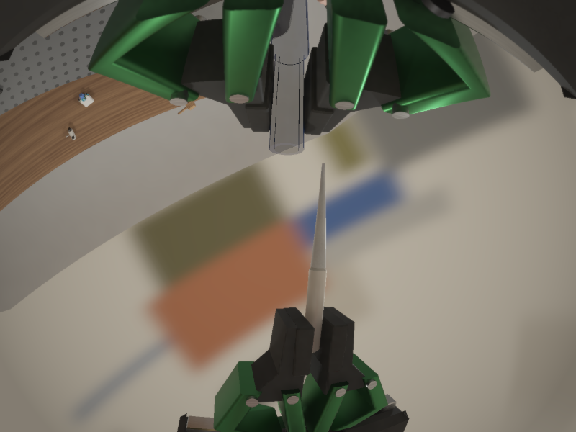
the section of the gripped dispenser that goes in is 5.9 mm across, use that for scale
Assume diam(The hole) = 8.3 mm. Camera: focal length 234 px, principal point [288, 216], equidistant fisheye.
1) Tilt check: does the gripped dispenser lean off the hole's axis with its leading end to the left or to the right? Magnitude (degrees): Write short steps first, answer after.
Leading end at [323, 163]
50 mm back along its center line: [316, 292]
If it were straight, that would be at [320, 292]
The difference has a component of 4.6 px to the left
At about 2.6 px/mm, that's 4.6 / 2.6 = 1.8 mm
Its tail end leans asin(1.8 / 50) = 2° that way, so its leading end points to the right
So: right, 2°
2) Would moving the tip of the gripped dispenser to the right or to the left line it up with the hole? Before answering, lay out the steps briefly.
Leading end at [323, 163], hole at [286, 149]
Gap along the axis ≈ 0.2 mm
Pushed straight in, it lands at [323, 163]
Its miss has a component of 36.9 px to the right
Scale that way ≈ 2.77 px/mm
Offset = 36.9 / 2.77 = 13.3 mm
So: left
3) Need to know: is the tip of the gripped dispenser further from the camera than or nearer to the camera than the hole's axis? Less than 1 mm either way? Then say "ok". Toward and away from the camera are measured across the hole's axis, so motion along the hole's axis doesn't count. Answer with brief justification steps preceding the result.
Leading end at [323, 163], hole at [286, 149]
Gap along the axis ≈ 0.2 mm
Pushed straight in, it lands at [323, 163]
Its miss has a component of 13.2 px further from the camera
Scale that way ≈ 0.87 px/mm
Offset = 13.2 / 0.87 = 15.2 mm
So: further
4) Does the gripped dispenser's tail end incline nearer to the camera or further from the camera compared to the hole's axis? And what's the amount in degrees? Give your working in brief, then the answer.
Leading end at [323, 163]
50 mm back along its center line: [316, 292]
If it were straight, that would be at [320, 292]
The difference has a component of 0.4 px nearer to the camera
At about 0.66 px/mm, that's 0.4 / 0.66 = 0.6 mm
Its tail end leans asin(0.6 / 50) = 1° that way, so its leading end points further from the camera
So: nearer, 1°
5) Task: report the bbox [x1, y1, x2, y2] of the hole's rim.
[274, 145, 298, 153]
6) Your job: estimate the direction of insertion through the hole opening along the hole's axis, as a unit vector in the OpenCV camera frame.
[0.03, -1.00, 0.07]
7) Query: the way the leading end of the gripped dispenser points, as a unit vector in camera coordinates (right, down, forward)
[0.06, -1.00, 0.08]
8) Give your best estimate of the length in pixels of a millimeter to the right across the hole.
3.0
